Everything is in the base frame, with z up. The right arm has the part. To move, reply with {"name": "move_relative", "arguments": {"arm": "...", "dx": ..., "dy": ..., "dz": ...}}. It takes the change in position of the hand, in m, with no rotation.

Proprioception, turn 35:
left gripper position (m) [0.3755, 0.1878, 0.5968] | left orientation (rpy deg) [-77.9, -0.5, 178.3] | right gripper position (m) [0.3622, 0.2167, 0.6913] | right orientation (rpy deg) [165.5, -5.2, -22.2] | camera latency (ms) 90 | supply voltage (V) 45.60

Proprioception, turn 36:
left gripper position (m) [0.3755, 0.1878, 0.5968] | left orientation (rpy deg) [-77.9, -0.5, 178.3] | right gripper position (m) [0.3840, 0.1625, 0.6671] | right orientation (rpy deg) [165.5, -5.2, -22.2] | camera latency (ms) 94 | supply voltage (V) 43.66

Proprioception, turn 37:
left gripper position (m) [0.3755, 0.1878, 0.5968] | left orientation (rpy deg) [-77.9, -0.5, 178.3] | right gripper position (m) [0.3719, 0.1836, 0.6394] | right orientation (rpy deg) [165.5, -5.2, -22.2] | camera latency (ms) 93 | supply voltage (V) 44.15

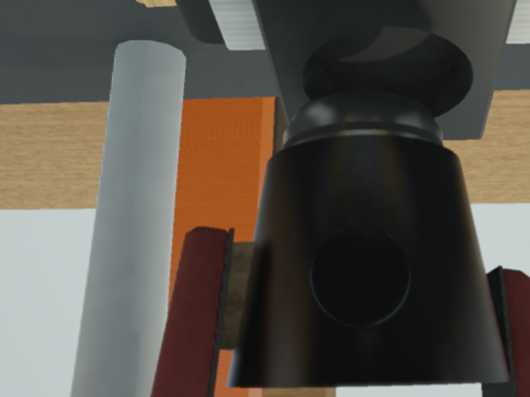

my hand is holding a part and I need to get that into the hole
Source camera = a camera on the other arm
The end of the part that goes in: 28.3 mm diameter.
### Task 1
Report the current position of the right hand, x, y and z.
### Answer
[0.3719, 0.1836, 0.6394]

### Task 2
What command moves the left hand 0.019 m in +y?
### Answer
{"name": "move_relative", "arguments": {"arm": "left", "dx": 0.0000, "dy": 0.0190, "dz": 0.0000}}

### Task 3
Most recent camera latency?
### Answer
93 ms
